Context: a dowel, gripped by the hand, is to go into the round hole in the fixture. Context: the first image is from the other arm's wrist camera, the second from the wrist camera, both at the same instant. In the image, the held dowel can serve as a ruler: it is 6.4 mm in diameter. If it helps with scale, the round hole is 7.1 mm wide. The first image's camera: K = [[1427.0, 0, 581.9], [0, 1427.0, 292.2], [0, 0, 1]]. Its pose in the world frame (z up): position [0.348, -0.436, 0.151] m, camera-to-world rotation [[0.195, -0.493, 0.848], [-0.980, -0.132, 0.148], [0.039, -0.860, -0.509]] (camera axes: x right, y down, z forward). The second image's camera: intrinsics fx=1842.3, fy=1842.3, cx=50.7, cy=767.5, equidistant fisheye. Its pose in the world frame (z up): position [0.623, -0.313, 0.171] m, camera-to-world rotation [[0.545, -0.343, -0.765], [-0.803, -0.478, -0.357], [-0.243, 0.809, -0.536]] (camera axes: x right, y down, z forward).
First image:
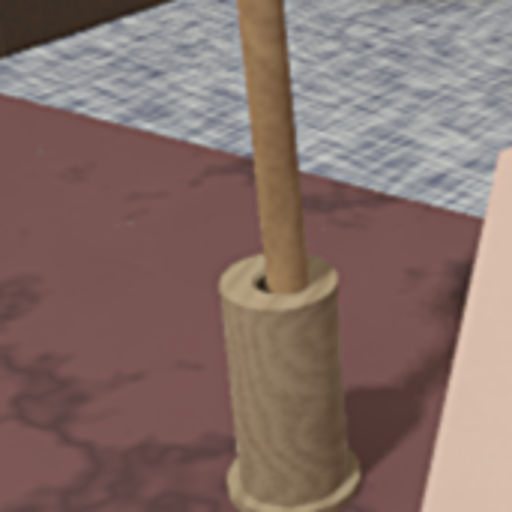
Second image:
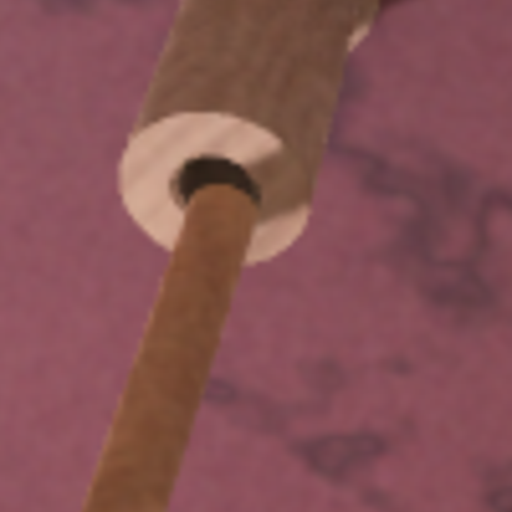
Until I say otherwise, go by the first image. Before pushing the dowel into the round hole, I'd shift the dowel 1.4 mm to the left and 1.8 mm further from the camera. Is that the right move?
Yes. It's already straight, so go ahead.
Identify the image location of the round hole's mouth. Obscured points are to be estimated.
(279, 280)
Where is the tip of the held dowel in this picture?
(288, 283)
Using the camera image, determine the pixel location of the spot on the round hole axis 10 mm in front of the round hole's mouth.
(274, 222)
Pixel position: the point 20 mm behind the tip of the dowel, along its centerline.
(276, 165)
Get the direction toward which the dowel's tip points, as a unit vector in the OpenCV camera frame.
[-0.02, 0.85, 0.52]
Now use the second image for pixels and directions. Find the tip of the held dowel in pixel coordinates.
(223, 211)
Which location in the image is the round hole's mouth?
(214, 191)
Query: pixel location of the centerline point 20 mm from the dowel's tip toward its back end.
(175, 356)
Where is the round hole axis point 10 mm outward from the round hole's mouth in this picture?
(193, 259)
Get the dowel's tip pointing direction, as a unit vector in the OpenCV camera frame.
[0.26, -0.81, 0.53]
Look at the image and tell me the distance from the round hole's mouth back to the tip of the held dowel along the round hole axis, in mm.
0.2
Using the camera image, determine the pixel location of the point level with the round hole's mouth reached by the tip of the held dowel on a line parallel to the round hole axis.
(224, 210)
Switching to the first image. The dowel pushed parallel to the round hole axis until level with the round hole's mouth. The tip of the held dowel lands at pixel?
(288, 285)
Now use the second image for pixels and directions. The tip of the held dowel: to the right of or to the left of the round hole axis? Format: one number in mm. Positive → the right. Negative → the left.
1.3
